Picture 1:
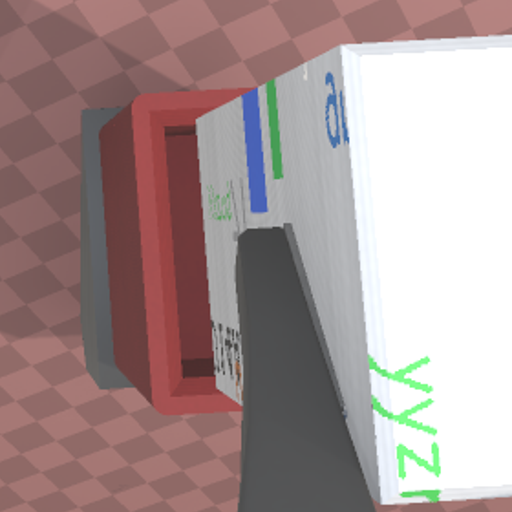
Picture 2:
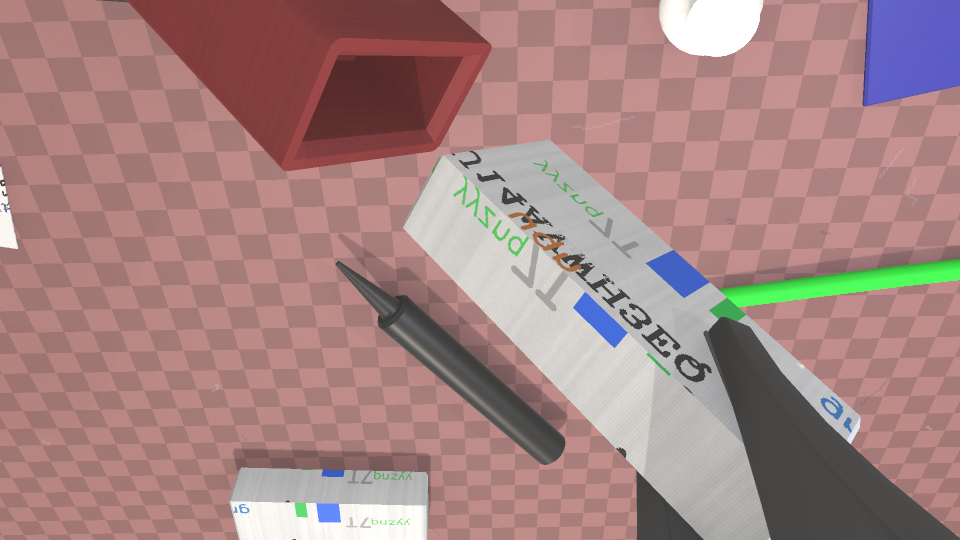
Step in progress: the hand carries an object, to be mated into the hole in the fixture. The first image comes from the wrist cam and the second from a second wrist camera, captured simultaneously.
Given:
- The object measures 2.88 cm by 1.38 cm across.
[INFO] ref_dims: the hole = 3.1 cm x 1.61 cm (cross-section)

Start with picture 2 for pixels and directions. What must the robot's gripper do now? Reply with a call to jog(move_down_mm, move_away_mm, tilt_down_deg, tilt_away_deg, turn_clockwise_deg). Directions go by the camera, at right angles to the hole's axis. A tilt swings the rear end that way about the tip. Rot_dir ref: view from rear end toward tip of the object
jog(0.6, 0.1, 0, 0, 0)
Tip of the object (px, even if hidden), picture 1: [268, 247]
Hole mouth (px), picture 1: [240, 247]
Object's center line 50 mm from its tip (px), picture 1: [402, 258]
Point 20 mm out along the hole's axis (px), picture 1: [272, 250]
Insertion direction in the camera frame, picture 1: [-0.01, 0.12, 0.99]
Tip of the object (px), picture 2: [477, 177]
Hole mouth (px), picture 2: [394, 103]
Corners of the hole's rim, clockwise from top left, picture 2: [344, 62], [470, 63], [432, 135], [307, 149]
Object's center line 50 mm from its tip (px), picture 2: [716, 406]
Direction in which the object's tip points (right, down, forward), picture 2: [-0.67, -0.67, 0.32]
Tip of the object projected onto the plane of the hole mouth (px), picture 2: [396, 100]
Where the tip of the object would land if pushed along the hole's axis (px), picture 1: [235, 245]
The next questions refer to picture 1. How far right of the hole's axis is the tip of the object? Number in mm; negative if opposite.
-1
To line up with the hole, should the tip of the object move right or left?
Right
